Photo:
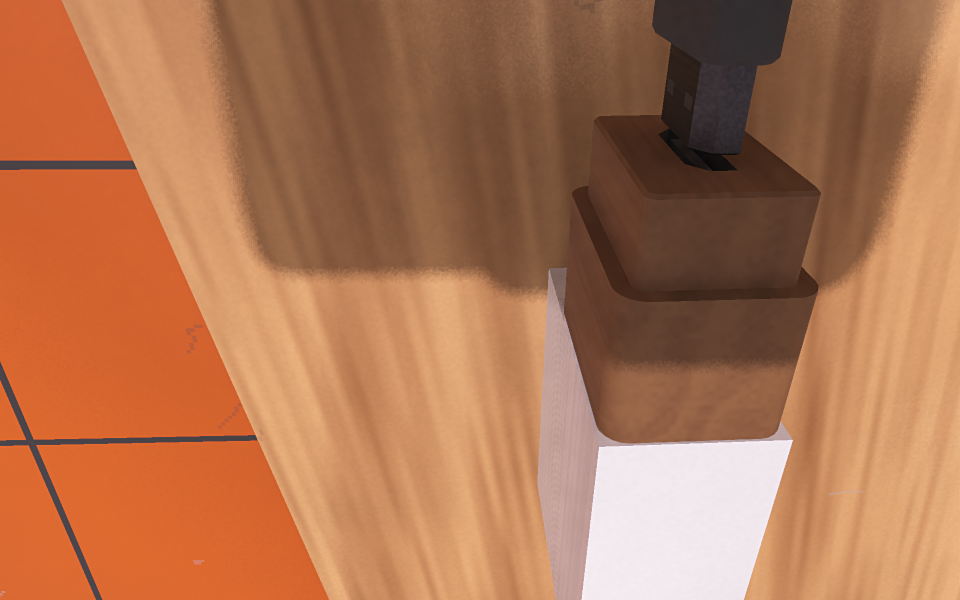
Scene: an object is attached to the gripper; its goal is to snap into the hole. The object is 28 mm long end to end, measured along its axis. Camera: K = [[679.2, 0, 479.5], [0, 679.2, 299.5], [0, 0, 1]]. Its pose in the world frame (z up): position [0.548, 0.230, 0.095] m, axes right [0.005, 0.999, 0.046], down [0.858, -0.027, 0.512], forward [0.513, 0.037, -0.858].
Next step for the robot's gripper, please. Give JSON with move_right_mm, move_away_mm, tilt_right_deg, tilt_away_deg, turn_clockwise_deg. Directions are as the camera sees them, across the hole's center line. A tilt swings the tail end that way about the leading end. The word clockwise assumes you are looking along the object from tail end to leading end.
{"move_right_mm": 0.0, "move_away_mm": 0.0, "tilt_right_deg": 0, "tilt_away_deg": 0, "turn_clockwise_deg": 0}

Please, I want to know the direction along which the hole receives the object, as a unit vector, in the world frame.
[1.00, 0.00, 0.00]

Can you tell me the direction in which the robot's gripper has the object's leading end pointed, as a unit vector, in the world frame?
[1.00, 0.00, 0.00]
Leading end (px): (694, 134)
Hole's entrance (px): (692, 147)
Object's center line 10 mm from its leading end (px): (710, 34)
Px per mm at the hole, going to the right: 9.7
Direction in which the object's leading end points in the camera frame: [0.00, 0.86, 0.51]
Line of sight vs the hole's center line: 72 degrees
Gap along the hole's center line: 0.0015 m
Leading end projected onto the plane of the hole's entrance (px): (692, 147)
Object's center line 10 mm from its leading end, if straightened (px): (710, 34)
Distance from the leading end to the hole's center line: 0.0000 m
